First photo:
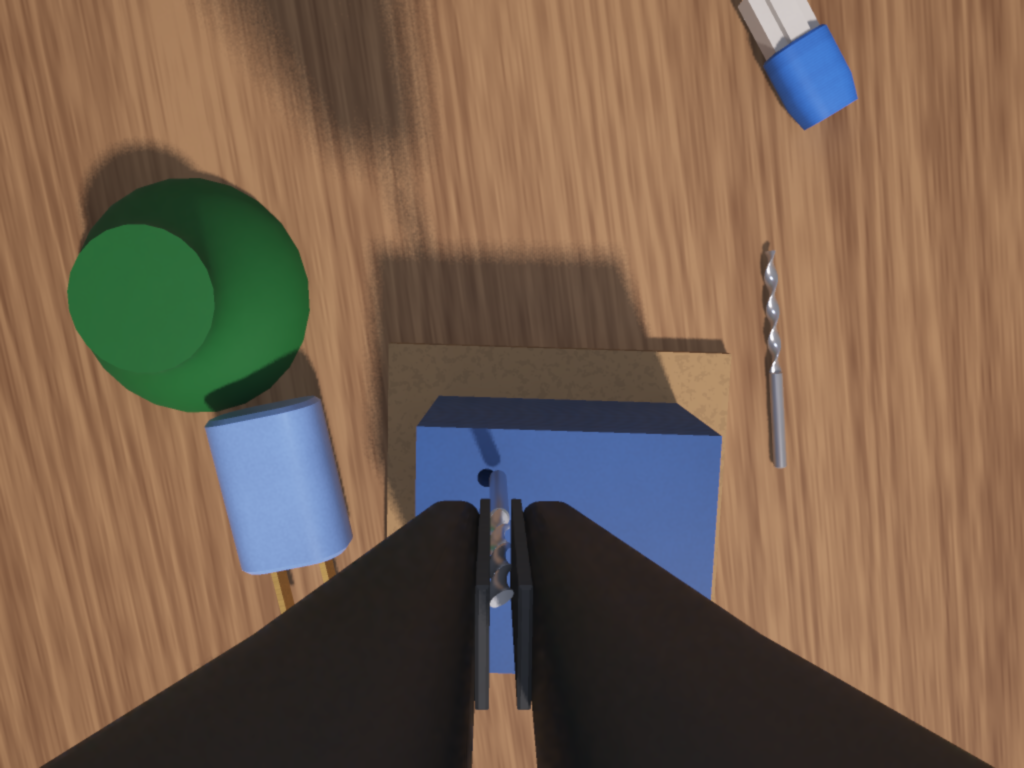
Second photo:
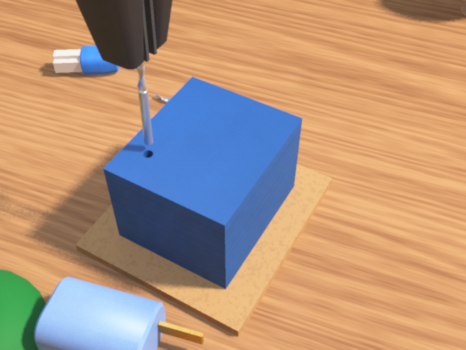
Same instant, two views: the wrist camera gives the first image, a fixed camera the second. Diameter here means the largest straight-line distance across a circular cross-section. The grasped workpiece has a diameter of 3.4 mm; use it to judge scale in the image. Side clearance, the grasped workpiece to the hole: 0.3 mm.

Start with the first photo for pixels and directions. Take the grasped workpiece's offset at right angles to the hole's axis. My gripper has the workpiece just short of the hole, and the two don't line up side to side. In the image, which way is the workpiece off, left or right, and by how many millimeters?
Right, 2.4 mm

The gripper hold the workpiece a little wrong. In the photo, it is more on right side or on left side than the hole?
Right side

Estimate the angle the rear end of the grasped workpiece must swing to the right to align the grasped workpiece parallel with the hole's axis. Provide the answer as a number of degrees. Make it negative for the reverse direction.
-2

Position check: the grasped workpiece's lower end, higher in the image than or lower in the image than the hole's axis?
Higher

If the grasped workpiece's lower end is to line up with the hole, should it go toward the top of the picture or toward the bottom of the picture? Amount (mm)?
Down, 0.9 mm
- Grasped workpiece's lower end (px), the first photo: (498, 477)
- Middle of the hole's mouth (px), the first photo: (486, 477)
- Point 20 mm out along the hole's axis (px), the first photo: (482, 507)
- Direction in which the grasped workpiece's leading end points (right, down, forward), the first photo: [-0.02, -0.14, 0.99]
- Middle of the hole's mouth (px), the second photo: (148, 154)
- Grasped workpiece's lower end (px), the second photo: (148, 142)
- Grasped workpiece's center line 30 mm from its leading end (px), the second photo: (141, 79)
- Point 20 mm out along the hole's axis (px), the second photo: (142, 115)
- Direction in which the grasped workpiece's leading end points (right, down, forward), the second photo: [-0.02, 0.68, 0.73]
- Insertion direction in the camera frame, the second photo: [0.00, 0.66, 0.75]
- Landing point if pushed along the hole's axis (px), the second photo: (149, 149)
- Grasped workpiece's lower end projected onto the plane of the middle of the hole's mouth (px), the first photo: (498, 473)
